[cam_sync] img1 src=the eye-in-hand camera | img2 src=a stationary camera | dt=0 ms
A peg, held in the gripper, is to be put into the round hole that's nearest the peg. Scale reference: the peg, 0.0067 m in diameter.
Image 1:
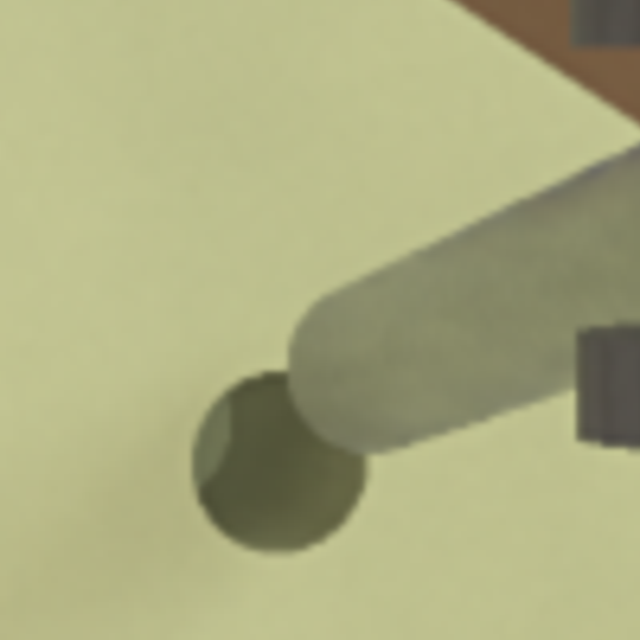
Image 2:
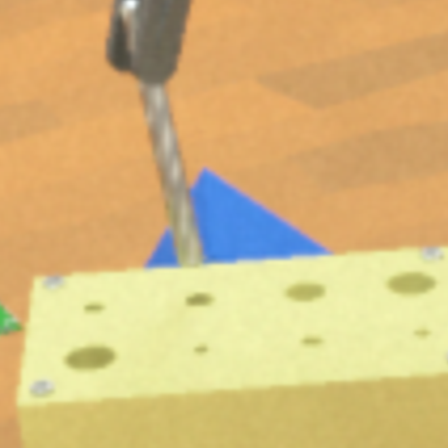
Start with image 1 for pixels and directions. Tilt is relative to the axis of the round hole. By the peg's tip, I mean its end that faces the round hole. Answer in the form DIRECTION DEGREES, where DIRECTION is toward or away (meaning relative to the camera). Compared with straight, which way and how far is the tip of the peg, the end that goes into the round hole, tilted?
away 5.1
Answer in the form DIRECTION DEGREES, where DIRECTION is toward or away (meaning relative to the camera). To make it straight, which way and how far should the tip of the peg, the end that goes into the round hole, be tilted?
toward 5.1
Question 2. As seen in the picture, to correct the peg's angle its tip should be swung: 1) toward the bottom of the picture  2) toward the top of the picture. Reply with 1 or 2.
2
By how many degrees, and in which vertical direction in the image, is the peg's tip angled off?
8.1° down
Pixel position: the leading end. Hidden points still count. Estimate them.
(364, 370)
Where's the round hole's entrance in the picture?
(280, 462)
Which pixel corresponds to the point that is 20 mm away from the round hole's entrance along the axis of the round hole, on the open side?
(425, 506)
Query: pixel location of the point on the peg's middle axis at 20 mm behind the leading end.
(494, 317)
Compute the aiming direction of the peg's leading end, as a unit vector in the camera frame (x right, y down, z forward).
[-0.28, 0.16, 0.95]
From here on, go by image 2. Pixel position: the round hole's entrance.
(199, 299)
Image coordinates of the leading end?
(192, 265)
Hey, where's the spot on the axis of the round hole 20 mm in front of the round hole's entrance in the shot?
(193, 227)
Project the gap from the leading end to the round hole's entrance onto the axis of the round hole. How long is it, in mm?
7.6 mm
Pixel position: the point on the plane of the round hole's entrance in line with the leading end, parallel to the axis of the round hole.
(195, 292)
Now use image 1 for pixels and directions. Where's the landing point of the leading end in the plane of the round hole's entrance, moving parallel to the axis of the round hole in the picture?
(311, 358)
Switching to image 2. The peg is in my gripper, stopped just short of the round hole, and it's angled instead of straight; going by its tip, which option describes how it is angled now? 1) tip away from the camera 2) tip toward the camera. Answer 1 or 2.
2
